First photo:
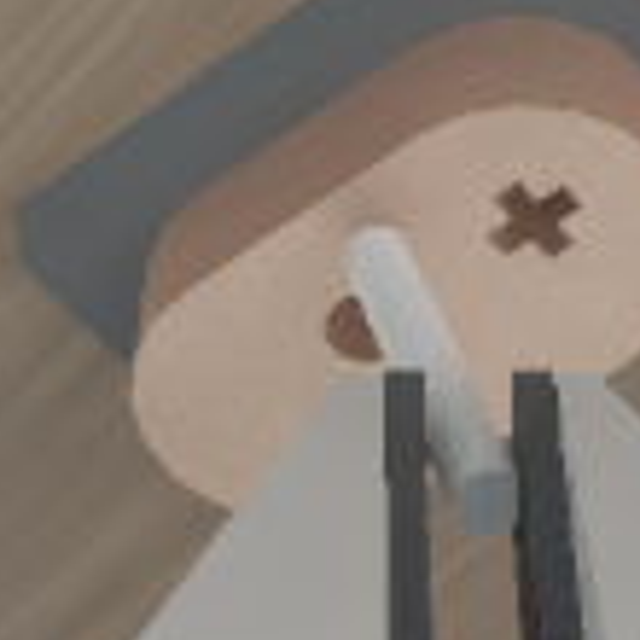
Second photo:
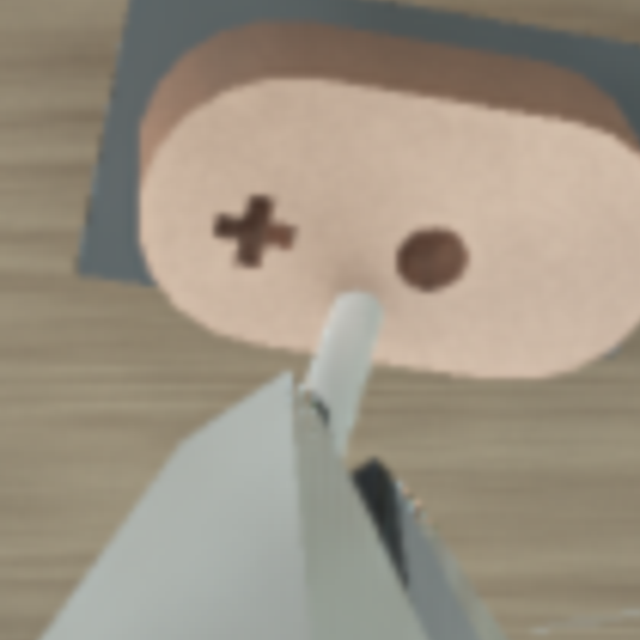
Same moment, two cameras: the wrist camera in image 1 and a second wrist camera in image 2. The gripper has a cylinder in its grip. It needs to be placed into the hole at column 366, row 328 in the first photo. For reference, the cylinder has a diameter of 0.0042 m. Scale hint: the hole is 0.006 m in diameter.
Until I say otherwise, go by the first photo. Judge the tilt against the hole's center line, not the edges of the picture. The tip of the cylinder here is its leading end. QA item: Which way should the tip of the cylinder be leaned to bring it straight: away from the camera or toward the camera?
The tip should be leaned 9° toward the camera.

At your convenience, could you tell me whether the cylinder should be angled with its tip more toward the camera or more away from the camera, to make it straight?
Toward

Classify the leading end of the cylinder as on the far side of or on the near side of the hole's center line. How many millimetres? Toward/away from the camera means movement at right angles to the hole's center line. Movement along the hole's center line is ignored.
Near side, 7.3 mm

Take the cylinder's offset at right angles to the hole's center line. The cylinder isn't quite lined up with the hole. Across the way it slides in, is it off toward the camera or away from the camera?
toward

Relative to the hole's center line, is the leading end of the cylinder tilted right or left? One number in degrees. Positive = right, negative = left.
-11

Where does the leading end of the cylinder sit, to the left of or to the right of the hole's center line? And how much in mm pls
Right, 0.6 mm

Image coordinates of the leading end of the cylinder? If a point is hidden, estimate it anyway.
(374, 254)

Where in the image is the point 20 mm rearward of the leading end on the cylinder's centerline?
(442, 403)

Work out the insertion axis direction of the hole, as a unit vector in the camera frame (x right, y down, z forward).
[0.00, -0.53, 0.85]

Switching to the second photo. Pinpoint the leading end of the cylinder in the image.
(357, 314)

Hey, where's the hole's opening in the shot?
(431, 259)

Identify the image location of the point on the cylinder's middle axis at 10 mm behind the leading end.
(337, 375)

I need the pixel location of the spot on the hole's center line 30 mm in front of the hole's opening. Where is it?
(493, 484)

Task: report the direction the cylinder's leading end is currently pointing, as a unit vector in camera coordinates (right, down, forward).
[0.22, -0.41, 0.89]

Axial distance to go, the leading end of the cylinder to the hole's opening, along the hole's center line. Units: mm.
1.3 mm

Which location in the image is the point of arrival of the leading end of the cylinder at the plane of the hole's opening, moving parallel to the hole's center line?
(355, 305)

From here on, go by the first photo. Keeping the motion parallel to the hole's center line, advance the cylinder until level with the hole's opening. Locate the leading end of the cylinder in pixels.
(374, 243)
